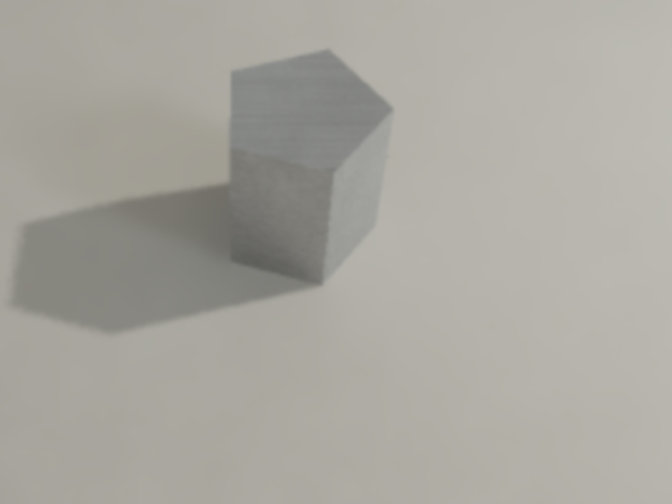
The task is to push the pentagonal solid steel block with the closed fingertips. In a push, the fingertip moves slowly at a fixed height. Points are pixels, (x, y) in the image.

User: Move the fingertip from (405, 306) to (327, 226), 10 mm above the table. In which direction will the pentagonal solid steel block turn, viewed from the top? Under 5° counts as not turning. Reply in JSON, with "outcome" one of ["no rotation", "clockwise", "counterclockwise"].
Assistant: {"outcome": "no rotation"}
